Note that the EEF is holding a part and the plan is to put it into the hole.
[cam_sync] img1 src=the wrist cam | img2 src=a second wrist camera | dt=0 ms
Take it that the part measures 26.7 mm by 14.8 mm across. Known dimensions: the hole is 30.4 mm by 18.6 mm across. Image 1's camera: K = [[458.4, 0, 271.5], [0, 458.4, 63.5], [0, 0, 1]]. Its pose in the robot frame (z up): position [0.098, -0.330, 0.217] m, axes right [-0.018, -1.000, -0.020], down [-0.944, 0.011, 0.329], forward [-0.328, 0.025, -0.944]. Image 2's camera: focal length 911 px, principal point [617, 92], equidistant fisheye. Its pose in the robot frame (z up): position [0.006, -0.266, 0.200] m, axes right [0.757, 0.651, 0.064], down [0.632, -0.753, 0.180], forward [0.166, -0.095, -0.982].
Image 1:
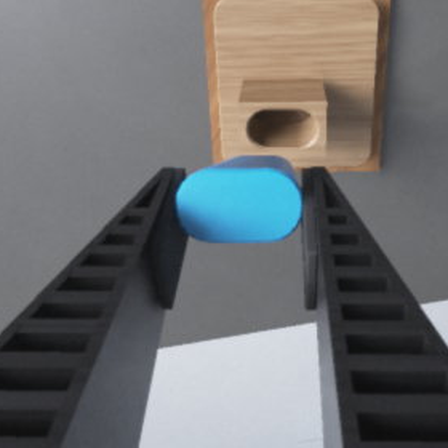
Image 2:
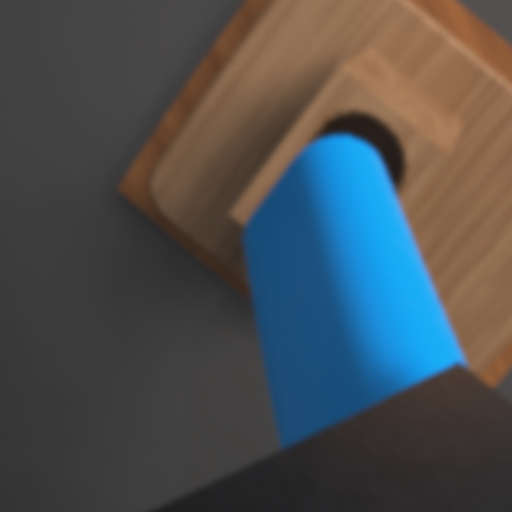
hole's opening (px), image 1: [282, 129]
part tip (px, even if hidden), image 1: [258, 176]
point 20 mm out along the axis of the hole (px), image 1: [282, 153]
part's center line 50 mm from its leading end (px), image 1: [248, 191]
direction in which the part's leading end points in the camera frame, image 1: [0.02, 0.16, 0.99]
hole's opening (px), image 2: [335, 186]
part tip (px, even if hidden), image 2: [312, 205]
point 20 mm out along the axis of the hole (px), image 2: [308, 218]
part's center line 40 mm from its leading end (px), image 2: [367, 396]
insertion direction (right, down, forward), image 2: [-0.06, -0.18, 0.98]
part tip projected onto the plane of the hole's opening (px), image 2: [360, 149]
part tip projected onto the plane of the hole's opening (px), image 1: [262, 130]

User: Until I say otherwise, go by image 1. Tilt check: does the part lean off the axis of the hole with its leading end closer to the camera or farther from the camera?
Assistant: farther

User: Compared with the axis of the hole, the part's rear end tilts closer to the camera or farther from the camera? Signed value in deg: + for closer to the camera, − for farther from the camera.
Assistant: +28.3

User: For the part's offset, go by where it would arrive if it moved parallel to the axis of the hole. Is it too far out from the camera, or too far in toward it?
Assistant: Too far out from the camera, 1.0 mm.

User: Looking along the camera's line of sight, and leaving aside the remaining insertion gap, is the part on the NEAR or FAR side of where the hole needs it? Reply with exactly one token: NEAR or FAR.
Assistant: FAR

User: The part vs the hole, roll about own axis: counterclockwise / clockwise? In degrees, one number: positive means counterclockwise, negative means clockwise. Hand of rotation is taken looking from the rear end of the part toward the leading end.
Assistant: 0.0

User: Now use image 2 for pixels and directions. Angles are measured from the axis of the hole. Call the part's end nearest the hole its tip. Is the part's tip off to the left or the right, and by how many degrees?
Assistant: The left, 21.0°

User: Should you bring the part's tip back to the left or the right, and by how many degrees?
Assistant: The right, 21.0°
